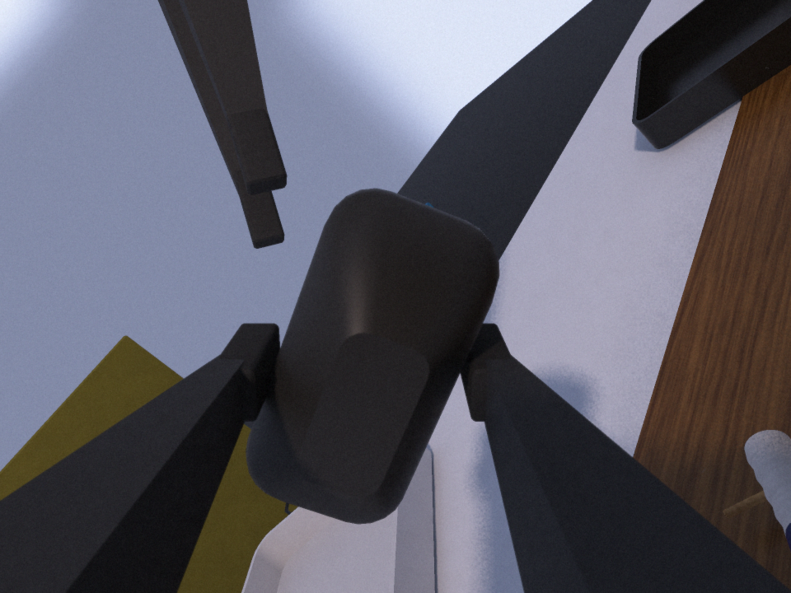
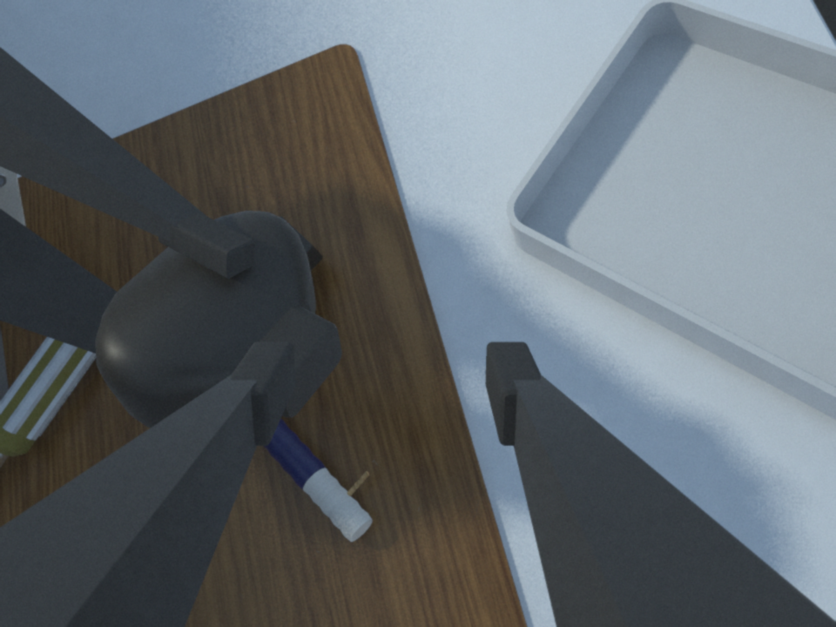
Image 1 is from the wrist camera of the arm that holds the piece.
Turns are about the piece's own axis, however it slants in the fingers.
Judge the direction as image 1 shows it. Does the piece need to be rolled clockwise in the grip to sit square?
no

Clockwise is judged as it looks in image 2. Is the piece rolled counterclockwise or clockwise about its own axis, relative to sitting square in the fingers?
counterclockwise

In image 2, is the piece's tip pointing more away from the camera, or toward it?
toward

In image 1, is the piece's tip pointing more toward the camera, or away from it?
away

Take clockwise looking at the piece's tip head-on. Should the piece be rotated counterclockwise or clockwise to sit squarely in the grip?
clockwise
